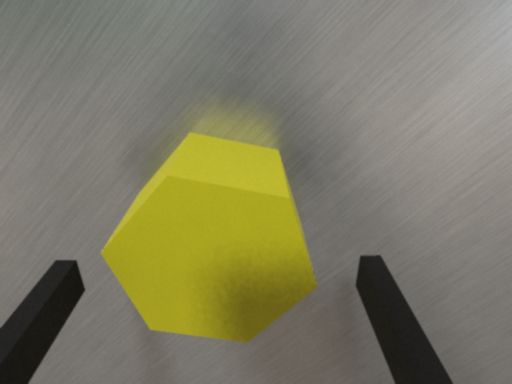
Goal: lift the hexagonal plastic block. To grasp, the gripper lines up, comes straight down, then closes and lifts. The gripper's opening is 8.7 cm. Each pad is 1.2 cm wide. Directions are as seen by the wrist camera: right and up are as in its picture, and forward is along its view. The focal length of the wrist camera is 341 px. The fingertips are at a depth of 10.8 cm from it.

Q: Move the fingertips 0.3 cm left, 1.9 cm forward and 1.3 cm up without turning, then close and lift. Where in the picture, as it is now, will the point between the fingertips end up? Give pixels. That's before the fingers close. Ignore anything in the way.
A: (218, 225)

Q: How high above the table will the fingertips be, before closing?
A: 1.5 cm

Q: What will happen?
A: It's held firmly, and lifts cleanly.
